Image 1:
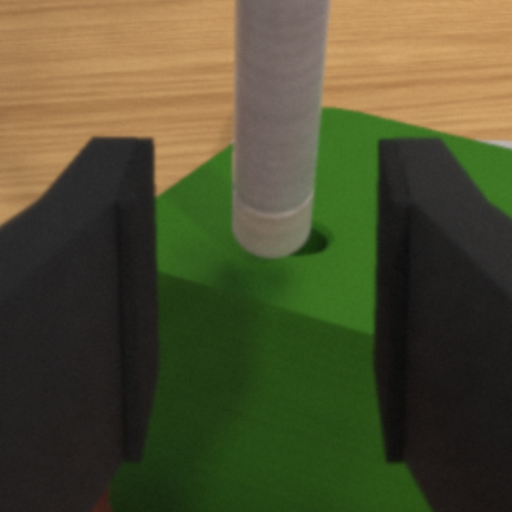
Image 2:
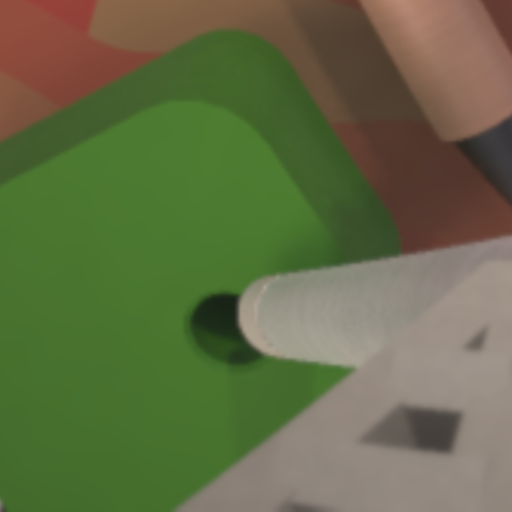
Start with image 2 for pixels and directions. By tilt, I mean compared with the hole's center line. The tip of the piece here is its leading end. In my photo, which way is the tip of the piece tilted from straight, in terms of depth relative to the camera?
Away from the camera
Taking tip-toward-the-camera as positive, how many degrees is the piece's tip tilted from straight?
-30 degrees
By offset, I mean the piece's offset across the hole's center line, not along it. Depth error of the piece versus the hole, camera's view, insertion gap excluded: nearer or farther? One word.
nearer
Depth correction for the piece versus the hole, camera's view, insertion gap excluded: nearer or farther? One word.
farther
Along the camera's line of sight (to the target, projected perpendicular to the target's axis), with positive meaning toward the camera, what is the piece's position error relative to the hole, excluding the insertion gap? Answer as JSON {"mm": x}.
{"mm": 7}
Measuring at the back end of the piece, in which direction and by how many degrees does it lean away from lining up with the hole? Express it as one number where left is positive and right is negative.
-12°
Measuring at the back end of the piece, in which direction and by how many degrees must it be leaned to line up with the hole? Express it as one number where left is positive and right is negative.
+12°
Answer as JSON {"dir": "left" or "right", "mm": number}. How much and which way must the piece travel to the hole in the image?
{"dir": "left", "mm": 6}
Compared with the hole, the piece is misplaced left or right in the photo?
Right
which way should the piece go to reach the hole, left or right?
left
